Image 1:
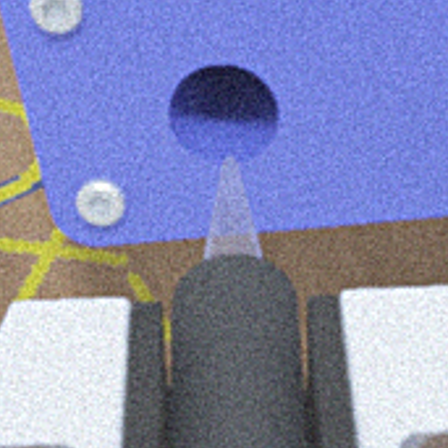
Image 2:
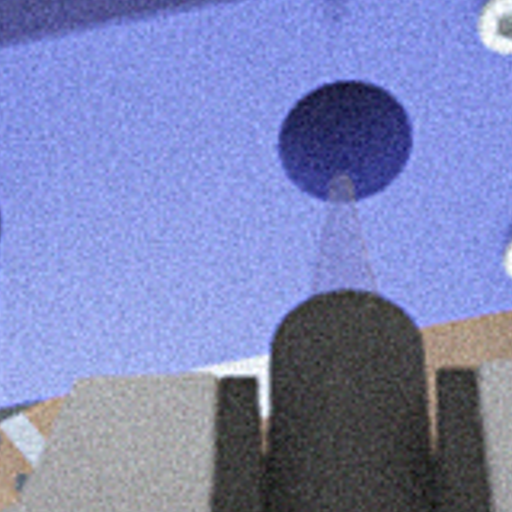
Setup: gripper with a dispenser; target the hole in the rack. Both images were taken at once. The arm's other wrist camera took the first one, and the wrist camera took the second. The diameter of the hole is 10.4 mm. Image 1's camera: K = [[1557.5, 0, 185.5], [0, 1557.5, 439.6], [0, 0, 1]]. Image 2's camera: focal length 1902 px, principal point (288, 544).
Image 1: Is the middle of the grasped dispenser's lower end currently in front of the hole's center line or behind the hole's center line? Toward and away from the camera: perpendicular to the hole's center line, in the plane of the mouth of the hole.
Behind

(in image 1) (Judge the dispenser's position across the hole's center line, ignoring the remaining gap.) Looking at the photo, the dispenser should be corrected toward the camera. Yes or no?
Yes

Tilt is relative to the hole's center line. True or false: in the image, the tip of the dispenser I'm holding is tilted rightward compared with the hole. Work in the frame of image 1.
False

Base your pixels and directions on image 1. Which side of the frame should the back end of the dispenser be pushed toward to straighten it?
Left

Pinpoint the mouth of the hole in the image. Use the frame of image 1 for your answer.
(223, 115)

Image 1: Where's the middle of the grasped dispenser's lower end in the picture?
(229, 162)

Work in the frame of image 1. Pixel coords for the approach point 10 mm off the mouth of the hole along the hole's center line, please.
(213, 168)

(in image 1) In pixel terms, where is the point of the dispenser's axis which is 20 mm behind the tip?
(233, 286)

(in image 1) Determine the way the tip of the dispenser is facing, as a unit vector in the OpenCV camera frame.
[0.01, -0.64, 0.77]

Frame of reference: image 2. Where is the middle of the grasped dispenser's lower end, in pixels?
(340, 180)

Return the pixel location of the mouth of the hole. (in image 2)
(345, 142)

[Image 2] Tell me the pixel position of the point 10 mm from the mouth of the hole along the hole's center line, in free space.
(361, 208)

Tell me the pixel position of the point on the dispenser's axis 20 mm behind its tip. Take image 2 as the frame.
(345, 330)

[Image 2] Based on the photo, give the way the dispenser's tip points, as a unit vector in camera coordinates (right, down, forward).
[0.01, -0.64, 0.77]

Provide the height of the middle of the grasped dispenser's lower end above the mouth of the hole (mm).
7.2 mm

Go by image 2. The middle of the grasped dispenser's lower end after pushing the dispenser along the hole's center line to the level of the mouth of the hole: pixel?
(329, 133)

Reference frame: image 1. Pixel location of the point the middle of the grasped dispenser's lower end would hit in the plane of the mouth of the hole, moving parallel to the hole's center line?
(236, 124)

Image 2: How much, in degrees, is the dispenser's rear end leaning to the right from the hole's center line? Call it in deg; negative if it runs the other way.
-6
